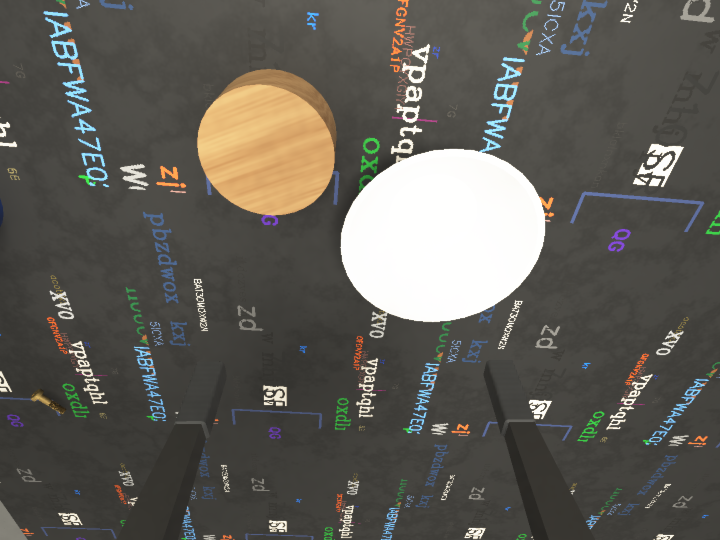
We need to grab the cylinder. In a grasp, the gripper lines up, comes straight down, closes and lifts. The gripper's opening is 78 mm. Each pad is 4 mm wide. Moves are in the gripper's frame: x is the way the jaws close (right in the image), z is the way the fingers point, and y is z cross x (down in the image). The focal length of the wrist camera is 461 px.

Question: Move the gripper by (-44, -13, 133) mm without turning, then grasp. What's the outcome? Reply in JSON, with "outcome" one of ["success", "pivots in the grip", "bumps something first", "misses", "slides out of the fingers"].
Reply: {"outcome": "success"}

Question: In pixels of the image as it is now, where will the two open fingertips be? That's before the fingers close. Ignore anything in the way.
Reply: (193, 157) and (344, 157)

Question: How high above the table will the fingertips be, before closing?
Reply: 12 mm
